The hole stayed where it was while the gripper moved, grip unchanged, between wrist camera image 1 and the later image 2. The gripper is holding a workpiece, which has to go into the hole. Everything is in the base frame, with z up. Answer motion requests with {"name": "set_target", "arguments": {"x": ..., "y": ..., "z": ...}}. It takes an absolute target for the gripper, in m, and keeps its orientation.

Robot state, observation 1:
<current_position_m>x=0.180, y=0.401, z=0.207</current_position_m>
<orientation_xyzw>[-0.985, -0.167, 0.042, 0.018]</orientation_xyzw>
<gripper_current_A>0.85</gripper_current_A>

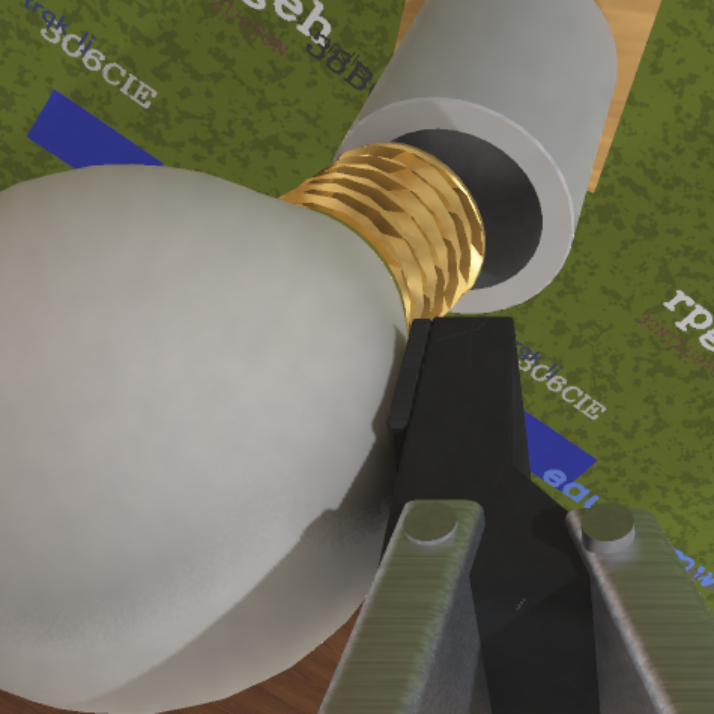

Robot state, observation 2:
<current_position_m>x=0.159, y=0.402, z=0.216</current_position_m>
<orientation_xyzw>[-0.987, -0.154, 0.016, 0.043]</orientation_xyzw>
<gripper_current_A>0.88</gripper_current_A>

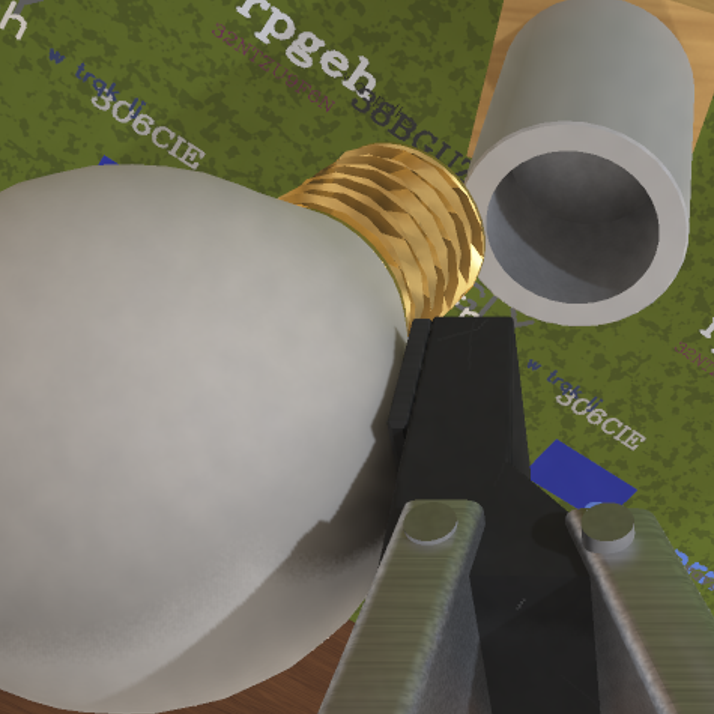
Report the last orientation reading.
[-0.987, -0.154, 0.016, 0.043]
